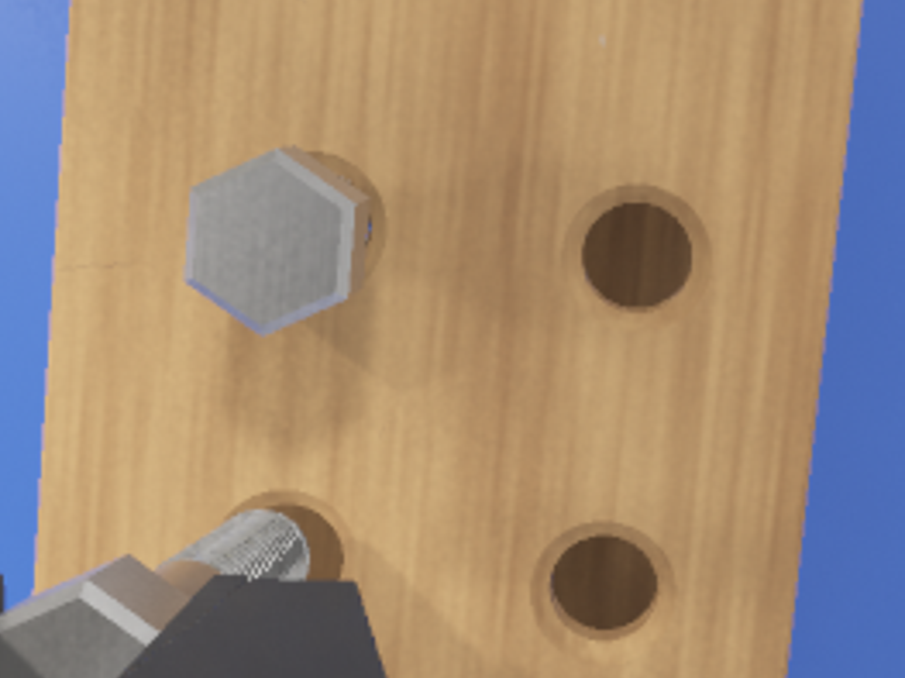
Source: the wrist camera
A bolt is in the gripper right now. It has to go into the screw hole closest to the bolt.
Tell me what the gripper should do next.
Tilt the bolt's rear end 4° to the right, pivoting on its tip. Move the bolt 3.1 mm toward the bottom of the picture. Then slide it straight in.
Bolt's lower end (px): [263, 555]
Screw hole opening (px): [285, 562]
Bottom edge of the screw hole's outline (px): [286, 615]
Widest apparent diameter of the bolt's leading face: 95 px
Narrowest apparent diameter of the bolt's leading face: 91 px
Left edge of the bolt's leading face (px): [217, 555]
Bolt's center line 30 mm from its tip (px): [132, 654]
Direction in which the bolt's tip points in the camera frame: [0.07, -0.09, 0.99]
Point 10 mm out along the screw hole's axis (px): [260, 593]
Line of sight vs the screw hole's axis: 18°
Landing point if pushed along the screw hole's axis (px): [287, 527]
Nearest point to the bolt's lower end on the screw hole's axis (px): [260, 592]
